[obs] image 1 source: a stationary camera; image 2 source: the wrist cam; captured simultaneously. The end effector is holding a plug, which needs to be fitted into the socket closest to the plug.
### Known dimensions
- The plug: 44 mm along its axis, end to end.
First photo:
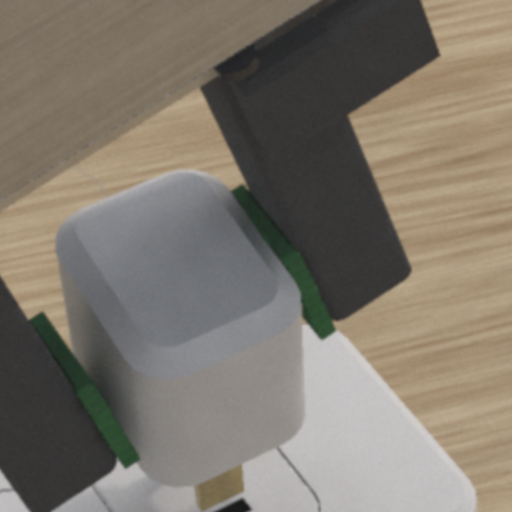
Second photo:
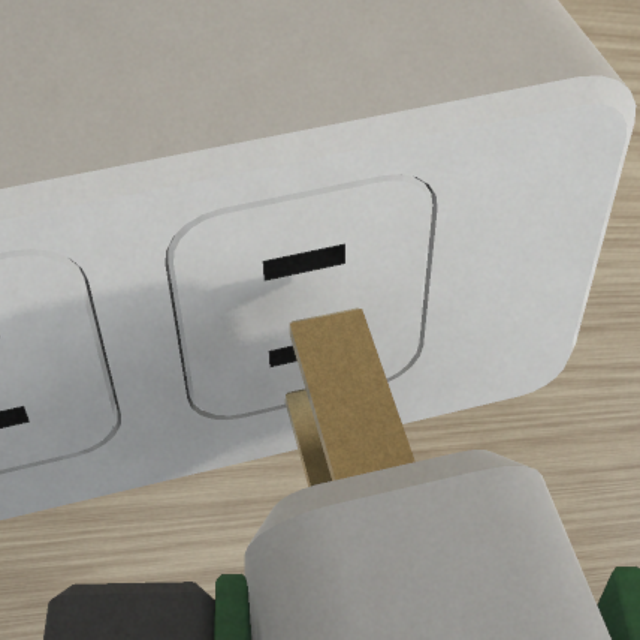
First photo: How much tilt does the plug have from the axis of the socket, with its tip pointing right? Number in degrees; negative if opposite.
-2

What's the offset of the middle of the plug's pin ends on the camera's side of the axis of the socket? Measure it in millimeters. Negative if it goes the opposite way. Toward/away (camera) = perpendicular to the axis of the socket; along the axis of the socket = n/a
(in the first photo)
+0.5

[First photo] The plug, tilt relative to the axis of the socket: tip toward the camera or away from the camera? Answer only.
Away

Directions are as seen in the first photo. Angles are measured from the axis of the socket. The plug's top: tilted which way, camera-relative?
Toward the camera.

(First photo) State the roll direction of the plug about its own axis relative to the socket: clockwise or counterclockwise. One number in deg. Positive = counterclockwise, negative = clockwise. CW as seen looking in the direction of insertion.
-1
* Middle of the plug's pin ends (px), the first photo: [197, 464]
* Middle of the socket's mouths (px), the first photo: [200, 485]
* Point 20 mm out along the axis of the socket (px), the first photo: [181, 384]
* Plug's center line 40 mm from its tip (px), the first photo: [178, 278]
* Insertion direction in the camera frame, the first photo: [0.02, 0.69, 0.72]
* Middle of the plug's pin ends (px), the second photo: [320, 354]
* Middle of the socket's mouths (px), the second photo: [305, 308]
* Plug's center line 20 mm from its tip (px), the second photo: [388, 576]
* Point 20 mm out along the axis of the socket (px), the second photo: [373, 499]
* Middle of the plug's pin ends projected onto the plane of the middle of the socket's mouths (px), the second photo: [305, 312]
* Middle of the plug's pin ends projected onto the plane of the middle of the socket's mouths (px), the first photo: [202, 488]
